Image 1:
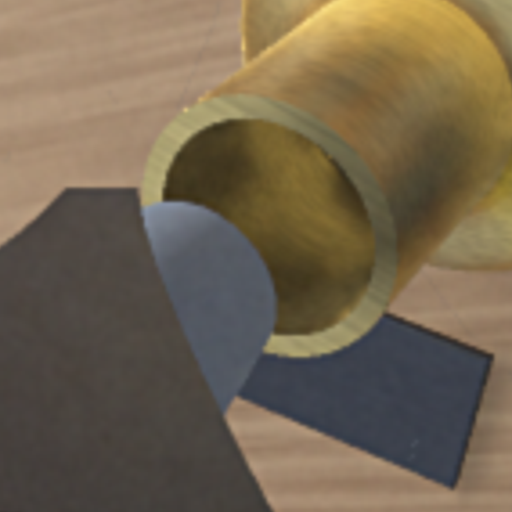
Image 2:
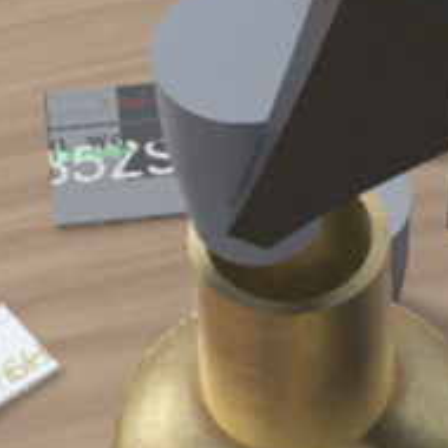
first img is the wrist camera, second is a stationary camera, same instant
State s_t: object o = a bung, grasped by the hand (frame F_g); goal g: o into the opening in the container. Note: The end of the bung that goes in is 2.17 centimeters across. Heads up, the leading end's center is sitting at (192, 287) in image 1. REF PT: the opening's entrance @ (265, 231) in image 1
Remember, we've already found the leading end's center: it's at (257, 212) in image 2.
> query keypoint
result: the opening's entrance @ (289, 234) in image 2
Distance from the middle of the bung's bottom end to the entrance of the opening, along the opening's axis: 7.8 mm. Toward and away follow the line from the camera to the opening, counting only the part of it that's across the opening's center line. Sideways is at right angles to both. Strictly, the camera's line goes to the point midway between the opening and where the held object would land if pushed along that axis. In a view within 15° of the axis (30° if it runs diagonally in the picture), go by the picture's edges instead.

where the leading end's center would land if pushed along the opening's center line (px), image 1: (232, 250)
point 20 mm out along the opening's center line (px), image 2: (283, 135)
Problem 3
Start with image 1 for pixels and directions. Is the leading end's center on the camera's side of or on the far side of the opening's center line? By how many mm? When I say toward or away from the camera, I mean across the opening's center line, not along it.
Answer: 4 mm to the far side
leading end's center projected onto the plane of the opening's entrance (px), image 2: (259, 249)
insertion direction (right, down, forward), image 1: [0.44, -0.50, 0.74]
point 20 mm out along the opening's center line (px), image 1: (157, 332)
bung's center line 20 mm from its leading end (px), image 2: (249, 110)
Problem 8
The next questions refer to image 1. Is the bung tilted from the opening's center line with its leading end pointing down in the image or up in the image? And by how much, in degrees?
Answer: 0°
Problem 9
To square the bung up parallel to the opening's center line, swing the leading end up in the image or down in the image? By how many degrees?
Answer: 0°
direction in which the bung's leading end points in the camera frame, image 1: [0.44, -0.50, 0.74]
